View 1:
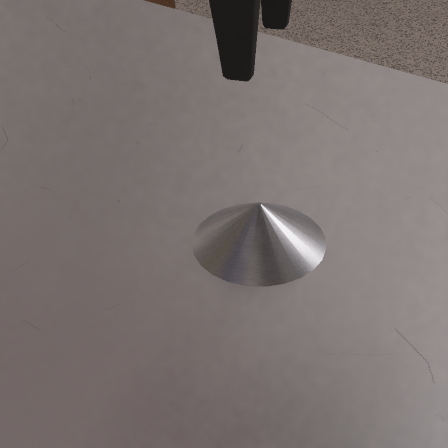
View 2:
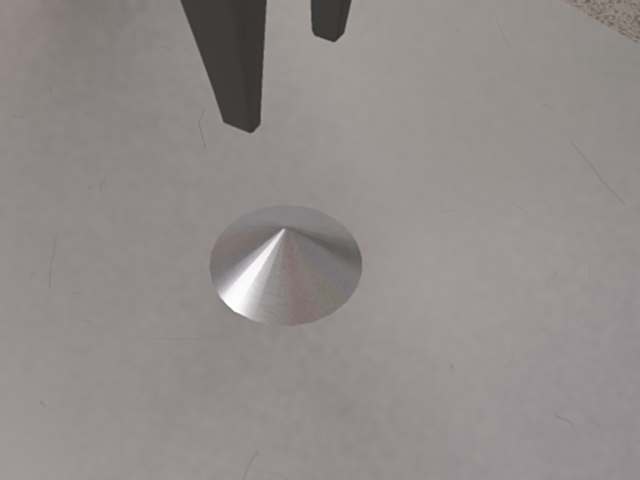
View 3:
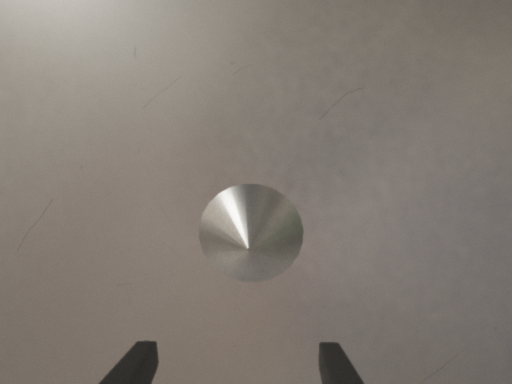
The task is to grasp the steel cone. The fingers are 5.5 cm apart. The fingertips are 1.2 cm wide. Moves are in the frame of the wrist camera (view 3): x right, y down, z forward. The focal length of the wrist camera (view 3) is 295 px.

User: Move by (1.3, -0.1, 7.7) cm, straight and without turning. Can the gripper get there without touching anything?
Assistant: Yes

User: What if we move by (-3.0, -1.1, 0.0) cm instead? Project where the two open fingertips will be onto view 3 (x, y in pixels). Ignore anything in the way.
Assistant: (70, 320) and (229, 321)

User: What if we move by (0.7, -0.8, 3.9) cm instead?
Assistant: (201, 291) and (316, 291)

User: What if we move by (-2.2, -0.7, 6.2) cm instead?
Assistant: (154, 279) and (253, 279)
